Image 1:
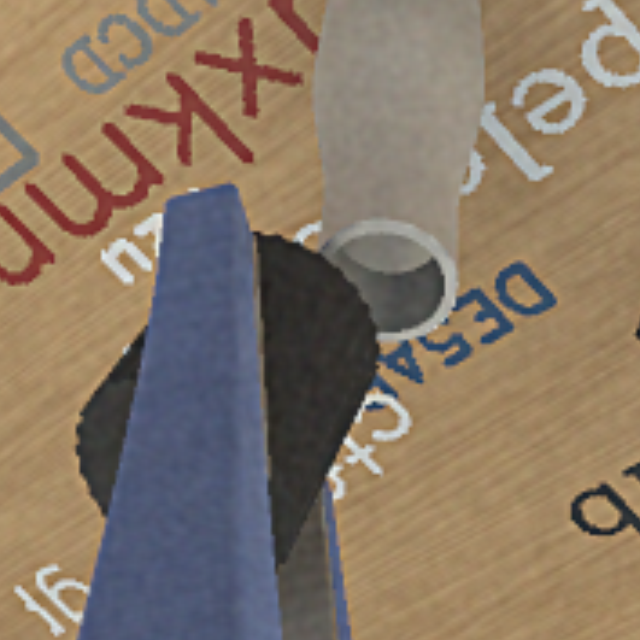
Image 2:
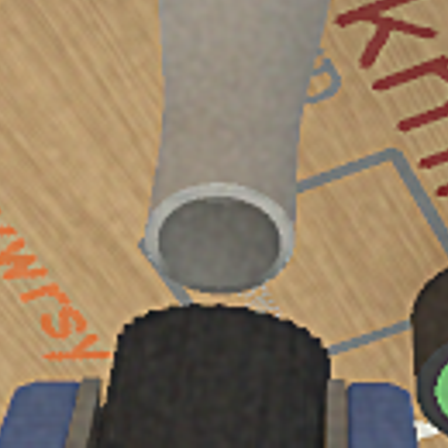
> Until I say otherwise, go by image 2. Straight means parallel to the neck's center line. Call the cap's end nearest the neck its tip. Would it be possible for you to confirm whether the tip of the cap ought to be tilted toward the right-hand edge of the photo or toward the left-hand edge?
It ought to be tilted toward the left-hand edge.
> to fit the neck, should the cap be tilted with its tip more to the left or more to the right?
left
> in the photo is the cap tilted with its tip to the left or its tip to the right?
right
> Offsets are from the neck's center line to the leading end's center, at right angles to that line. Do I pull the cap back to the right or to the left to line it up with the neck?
left
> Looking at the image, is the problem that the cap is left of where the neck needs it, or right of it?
It's right of it.
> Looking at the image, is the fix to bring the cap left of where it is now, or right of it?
The fix is to bring it left.
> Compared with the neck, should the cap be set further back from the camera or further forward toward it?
Further forward
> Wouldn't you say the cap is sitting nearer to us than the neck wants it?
No
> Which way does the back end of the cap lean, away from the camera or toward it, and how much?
Away from the camera, 15 degrees.
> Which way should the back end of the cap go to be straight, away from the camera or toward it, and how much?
Toward the camera, 15 degrees.
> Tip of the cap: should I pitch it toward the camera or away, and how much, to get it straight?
Away, 15°
